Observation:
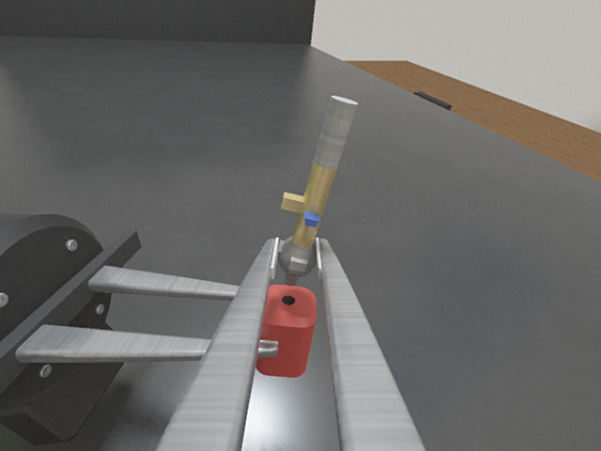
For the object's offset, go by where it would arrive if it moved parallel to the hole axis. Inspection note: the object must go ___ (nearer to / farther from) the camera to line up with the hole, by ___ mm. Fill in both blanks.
Nearer to, 3 mm
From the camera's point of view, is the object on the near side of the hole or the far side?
The far side.
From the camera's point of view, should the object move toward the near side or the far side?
Toward the near side.
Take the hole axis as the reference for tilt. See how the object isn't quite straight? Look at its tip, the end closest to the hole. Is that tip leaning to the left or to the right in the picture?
Left
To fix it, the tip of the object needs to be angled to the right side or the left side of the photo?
It needs to be angled to the right side.
